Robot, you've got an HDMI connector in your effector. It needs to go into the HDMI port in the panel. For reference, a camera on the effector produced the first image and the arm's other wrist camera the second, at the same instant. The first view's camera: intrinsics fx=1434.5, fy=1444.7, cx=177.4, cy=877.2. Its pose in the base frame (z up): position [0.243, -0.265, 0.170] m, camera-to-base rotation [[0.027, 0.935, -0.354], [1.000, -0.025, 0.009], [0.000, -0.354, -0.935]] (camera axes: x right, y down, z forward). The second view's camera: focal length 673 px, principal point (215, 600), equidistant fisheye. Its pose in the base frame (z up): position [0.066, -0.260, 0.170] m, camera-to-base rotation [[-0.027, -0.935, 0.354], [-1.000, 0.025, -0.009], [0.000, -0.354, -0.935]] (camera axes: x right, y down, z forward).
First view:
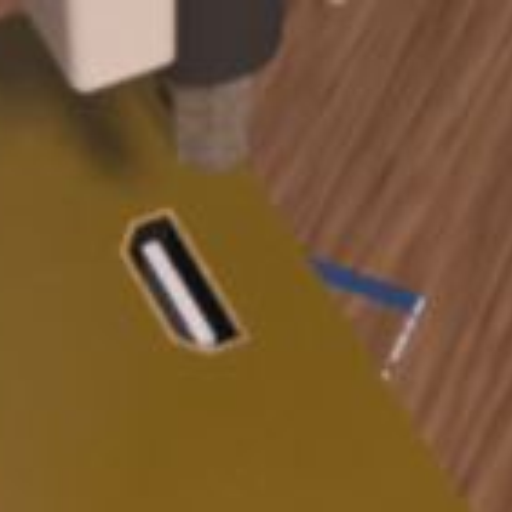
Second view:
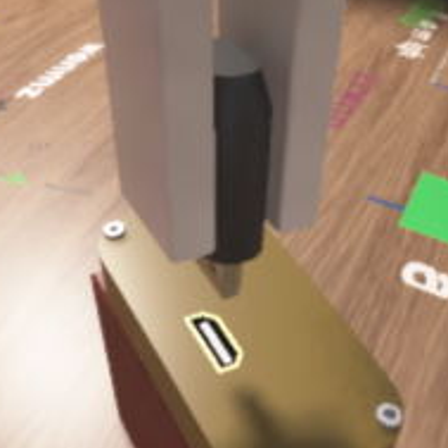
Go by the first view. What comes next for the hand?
It's lined up and straight, so push it straight in.
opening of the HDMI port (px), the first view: (177, 284)
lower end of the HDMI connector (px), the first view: (175, 107)
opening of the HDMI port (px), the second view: (215, 339)
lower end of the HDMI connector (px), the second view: (216, 272)
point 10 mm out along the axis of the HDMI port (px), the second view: (215, 302)
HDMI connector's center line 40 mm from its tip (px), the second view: (217, 56)
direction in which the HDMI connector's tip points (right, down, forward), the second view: [0.00, 0.35, 0.94]
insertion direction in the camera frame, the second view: [0.00, 0.35, 0.94]
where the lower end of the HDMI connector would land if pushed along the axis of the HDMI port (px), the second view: (216, 339)
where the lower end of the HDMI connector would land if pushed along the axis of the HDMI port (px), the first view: (175, 284)
